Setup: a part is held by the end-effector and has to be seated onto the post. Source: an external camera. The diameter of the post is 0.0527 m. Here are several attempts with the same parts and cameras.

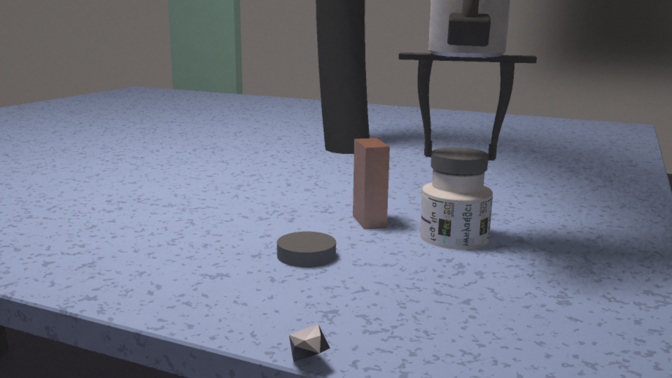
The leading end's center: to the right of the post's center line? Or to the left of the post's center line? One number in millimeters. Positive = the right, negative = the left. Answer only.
0.0
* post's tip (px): (458, 169)
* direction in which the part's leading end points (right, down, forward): [-0.01, 0.96, 0.28]

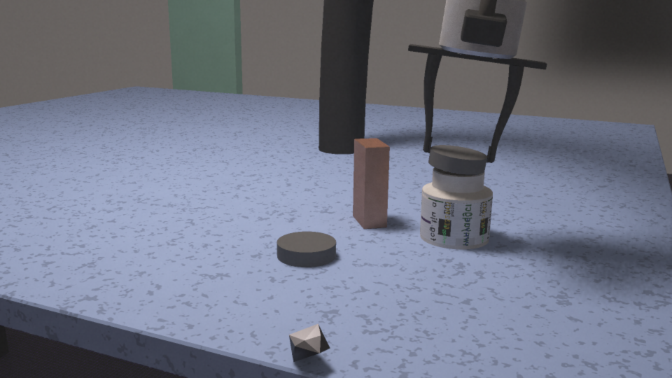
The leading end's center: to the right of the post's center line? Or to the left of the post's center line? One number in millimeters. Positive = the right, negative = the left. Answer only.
-2.7
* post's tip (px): (458, 169)
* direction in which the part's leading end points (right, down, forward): [-0.12, 0.95, 0.29]

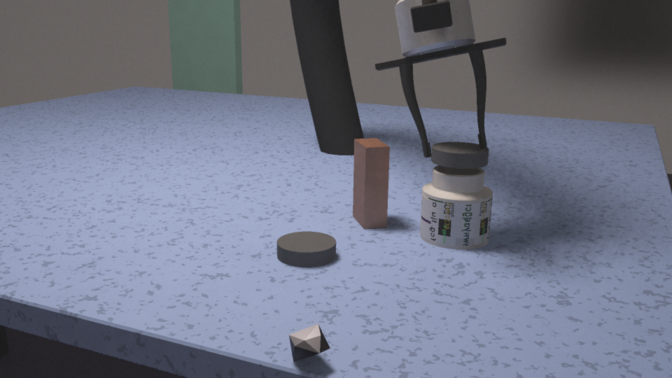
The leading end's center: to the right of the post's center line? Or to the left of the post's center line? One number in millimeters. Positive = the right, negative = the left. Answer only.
0.0
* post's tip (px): (458, 169)
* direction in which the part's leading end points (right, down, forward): [-0.01, 0.96, 0.28]

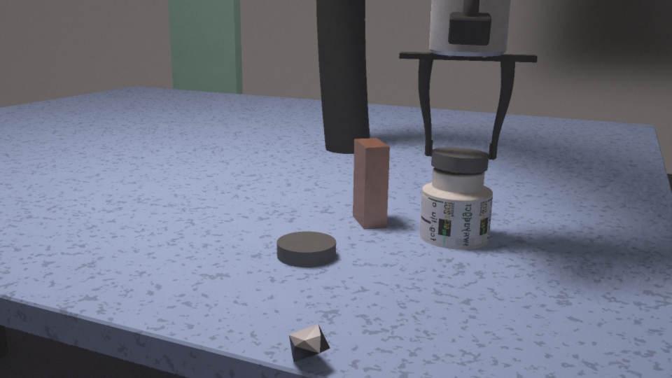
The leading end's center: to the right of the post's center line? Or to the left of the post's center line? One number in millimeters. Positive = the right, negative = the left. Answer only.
0.2
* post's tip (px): (458, 169)
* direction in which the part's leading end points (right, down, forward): [-0.05, 0.97, 0.25]

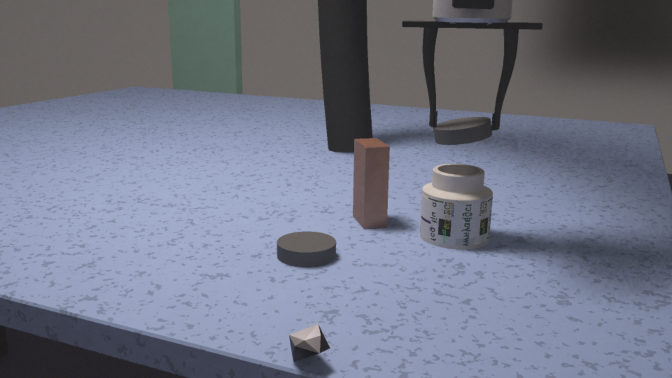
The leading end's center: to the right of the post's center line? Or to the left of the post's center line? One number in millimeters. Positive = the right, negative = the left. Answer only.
2.6
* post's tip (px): (458, 169)
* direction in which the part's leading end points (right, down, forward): [0.17, 0.95, 0.26]
